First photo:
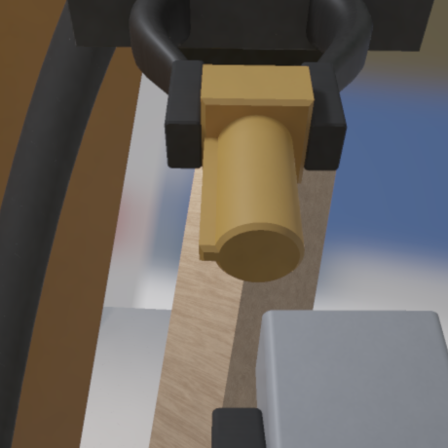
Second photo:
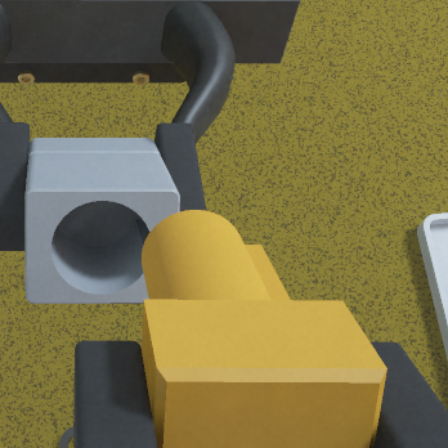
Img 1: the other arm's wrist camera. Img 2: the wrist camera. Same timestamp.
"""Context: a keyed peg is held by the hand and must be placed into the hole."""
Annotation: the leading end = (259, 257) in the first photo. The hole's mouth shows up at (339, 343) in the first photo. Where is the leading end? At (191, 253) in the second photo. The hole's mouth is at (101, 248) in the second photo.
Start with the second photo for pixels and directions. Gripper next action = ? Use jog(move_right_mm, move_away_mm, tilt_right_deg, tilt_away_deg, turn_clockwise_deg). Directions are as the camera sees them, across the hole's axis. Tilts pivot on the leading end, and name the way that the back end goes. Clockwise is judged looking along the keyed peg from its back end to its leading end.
jog(-15.2, 1.3, 2, -3, 0)
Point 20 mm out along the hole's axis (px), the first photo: (326, 253)
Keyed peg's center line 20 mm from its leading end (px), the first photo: (256, 185)
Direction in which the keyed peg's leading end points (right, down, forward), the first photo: [-0.01, 0.74, -0.67]
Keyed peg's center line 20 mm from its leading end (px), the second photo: (214, 320)
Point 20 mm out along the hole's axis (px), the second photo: (109, 298)
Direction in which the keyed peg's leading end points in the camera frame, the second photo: [0.00, -0.32, 0.95]
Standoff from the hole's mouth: 15 mm
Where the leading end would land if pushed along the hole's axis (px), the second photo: (177, 220)
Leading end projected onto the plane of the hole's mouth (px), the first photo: (262, 327)
